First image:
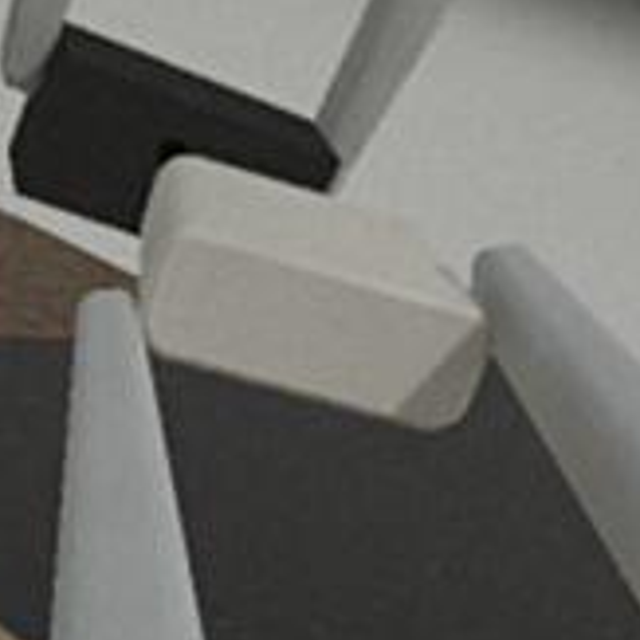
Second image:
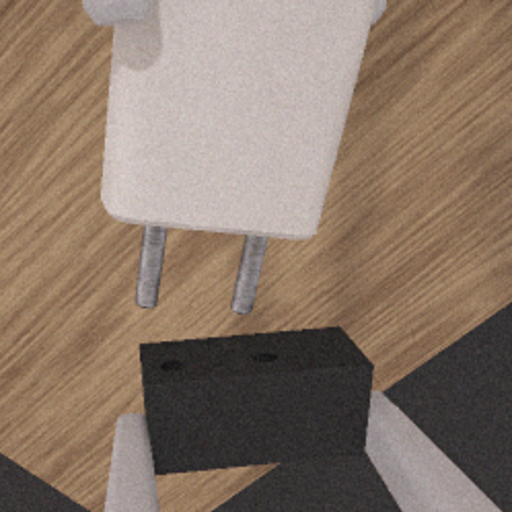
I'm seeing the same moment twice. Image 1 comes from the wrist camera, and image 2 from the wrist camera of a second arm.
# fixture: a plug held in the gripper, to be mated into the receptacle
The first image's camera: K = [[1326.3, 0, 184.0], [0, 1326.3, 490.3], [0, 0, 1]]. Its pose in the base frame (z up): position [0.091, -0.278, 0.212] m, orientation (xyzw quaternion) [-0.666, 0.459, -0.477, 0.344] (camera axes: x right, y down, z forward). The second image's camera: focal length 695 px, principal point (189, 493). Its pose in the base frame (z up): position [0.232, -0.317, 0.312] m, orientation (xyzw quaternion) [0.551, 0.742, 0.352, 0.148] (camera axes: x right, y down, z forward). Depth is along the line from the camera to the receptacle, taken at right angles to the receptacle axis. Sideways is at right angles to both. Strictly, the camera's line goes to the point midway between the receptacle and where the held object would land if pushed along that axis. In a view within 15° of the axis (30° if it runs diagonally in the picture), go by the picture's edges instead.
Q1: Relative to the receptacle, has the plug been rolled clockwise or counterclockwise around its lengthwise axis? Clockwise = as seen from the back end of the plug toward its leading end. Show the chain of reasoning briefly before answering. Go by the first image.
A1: Across its leading end, its midline runs from (199, 189) to (351, 235)
Matched to the receptacle, that would run from (202, 181) to (347, 243)
So it's rolled about 6° counterclockwise
Answer: Counterclockwise
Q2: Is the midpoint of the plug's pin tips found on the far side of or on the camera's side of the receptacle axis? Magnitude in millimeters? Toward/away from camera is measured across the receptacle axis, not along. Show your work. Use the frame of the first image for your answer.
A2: The first image: leading end at (275, 212), receptacle at (229, 176)
The second image: leading end at (194, 308), receptacle at (219, 361)
Let g be the gap along the axis, d the offset away from the first image's camera, and s the offset to the right in the first image
s ≈ 3.3 mm
In the first image it looks 7.7 mm out along the axis: 0.4 g + 0.92 d - 0.02 s = 7.7
In the second image it looks 10.2 mm out along the axis: 0.92 g + 0.19 d - 0.34 s = 10.2
Solving: g = 11.6 mm, d = 3.4 mm
Answer: Far side, 3.4 mm
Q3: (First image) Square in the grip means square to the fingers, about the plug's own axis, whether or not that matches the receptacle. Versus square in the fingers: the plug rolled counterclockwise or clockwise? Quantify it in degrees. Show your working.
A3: Across its leading end, its midline runs from (199, 189) to (351, 235)
Square in the fingers, that would run from (196, 219) to (355, 205)
So it's rolled about 22° clockwise
Answer: Clockwise, 22°
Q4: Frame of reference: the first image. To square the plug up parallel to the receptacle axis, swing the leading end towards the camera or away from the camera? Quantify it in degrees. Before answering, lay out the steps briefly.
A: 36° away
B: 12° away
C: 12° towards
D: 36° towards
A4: Leading end at (275, 212)
50 mm back along its center line: (311, 319)
If it were straight, that would be at (372, 379)
The difference has a component of 76.8 px towards the camera
At about 7.52 px/mm, that's 76.8 / 7.52 = 10.2 mm
Its back end leans asin(10.2 / 50) = 12° that way, so its leading end points away from the camera
Answer: C
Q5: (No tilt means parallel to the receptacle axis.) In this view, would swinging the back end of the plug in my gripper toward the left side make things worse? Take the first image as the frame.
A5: Yes
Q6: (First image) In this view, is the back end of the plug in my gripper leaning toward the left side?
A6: Yes
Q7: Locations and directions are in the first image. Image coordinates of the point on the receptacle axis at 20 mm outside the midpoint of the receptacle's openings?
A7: (257, 228)
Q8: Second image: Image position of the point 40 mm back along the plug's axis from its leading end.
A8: (235, 67)
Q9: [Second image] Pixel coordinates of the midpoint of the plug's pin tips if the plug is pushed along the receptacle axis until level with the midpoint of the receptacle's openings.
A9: (196, 364)
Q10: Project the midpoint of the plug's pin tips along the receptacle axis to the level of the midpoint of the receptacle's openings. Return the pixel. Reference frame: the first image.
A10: (259, 183)
